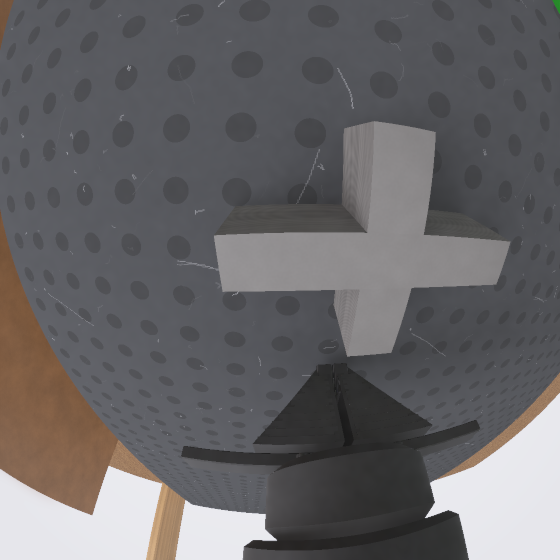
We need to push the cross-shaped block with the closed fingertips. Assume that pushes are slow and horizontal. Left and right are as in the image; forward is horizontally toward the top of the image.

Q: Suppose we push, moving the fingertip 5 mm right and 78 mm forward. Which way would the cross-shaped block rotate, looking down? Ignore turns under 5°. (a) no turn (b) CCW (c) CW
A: a

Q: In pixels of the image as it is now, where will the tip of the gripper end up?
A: (368, 226)

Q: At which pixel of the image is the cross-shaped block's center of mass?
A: (374, 241)

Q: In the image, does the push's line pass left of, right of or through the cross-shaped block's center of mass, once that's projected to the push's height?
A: Through it

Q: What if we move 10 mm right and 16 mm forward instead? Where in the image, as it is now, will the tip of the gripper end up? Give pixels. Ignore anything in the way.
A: (354, 349)

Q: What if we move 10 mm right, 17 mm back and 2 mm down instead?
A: (342, 386)

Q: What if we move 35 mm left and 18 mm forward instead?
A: (262, 348)
